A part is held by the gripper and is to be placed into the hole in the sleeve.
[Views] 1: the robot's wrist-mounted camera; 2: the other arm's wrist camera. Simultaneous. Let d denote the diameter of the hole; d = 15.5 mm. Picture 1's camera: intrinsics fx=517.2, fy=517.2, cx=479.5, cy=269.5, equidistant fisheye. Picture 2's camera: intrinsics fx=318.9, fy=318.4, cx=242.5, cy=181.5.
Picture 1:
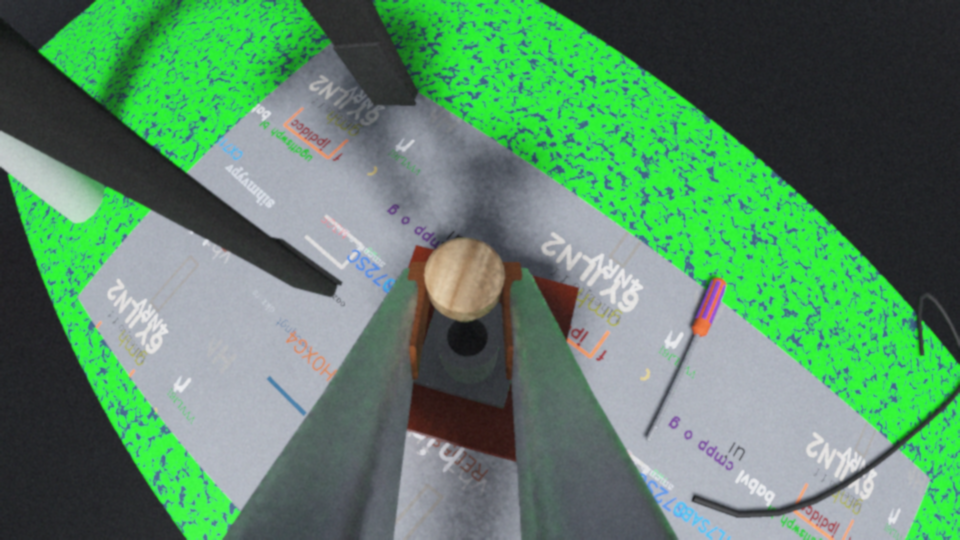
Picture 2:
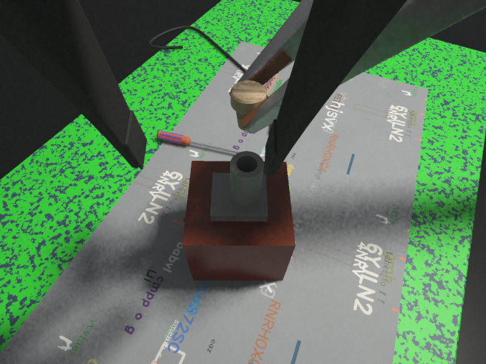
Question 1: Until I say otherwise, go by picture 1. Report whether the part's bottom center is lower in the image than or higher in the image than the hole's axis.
Higher
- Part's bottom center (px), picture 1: (464, 302)
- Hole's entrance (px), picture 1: (467, 336)
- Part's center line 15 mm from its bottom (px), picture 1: (464, 286)
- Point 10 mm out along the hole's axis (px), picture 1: (466, 330)
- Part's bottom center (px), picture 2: (247, 124)
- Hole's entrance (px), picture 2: (247, 163)
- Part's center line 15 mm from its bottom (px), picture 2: (248, 105)
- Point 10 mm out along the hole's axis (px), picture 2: (247, 155)
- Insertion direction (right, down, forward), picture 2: [-0.02, 0.58, 0.81]
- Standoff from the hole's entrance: 40 mm
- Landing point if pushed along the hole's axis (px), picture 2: (245, 164)
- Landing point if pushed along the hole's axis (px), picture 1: (467, 334)
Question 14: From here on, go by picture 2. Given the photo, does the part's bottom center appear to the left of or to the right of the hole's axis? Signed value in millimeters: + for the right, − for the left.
-1
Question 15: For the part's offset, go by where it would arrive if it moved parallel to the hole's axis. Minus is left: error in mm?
-1 mm
